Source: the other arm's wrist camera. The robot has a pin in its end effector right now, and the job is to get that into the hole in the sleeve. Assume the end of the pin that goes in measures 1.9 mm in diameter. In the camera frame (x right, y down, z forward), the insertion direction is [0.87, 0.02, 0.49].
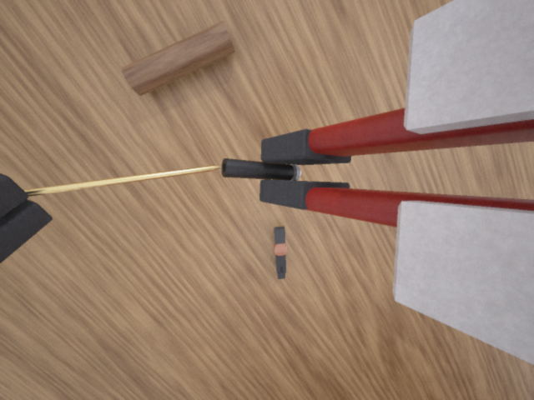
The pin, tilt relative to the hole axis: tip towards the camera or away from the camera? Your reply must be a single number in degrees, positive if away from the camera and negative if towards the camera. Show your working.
If it were straight, the pin would be seen about 74° from end-on
It's seen about 83° from end-on
Its tail end leans 83 - 74 = 9° away from the camera, so its tip points towards the camera
So: -9
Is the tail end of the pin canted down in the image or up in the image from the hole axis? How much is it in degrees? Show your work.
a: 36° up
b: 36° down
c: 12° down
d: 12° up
Tip at x=221, y=167
30 mm back along its center line: x=114, y=181
If it were straight, that would be at x=108, y=158
The difference has a component of 22.9 px down in the image
At about 3.67 px/mm, that's 22.9 / 3.67 = 6.2 mm
Its tail end leans asin(6.2 / 30) = 12° that way, so its tip points up in the image
So: c
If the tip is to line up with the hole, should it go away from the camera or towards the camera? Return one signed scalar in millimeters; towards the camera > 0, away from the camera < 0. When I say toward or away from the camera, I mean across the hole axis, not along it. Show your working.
Tip at x=221, y=167, hole at x=224, y=167
Gap along the axis ≈ 1.0 mm
Pushed straight in, it lands at x=224, y=167
Its miss has a component of 0.0 px away from the camera
Scale that way ≈ 0.92 px/mm
Offset = 0.0 / 0.92 = 0.0 mm
So: 0.0
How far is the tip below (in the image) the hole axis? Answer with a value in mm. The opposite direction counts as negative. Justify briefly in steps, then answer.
Tip at x=221, y=167, hole at x=224, y=167
Gap along the axis ≈ 1.0 mm
Pushed straight in, it lands at x=224, y=167
Its miss has a component of 0.5 px up in the image
Scale that way ≈ 3.06 px/mm
Offset = 0.5 / 3.06 = 0.2 mm
So: -0.2
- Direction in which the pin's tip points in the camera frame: [0.93, -0.17, 0.32]
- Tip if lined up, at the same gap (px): x=221, y=167
